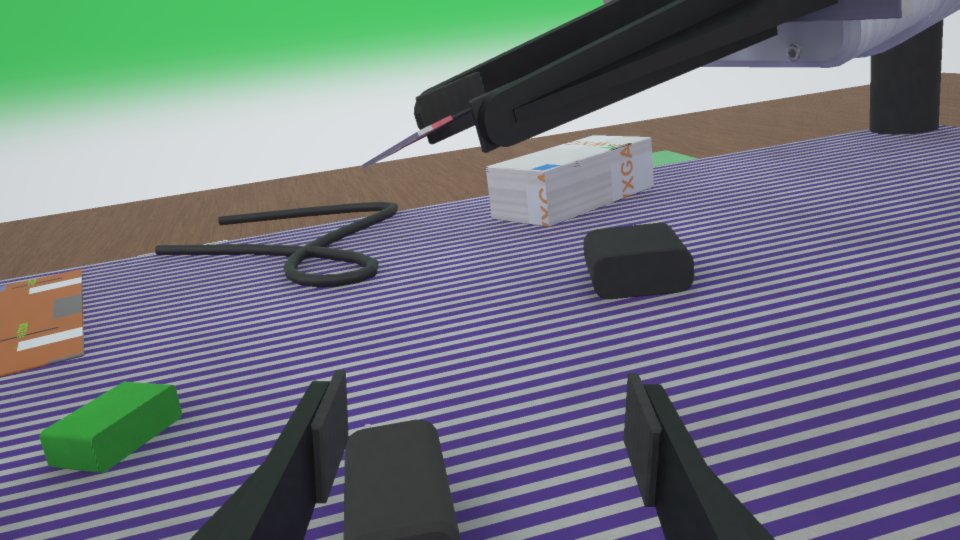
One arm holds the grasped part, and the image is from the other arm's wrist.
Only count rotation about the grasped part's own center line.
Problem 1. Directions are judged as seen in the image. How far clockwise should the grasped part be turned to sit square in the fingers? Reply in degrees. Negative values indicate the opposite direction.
19
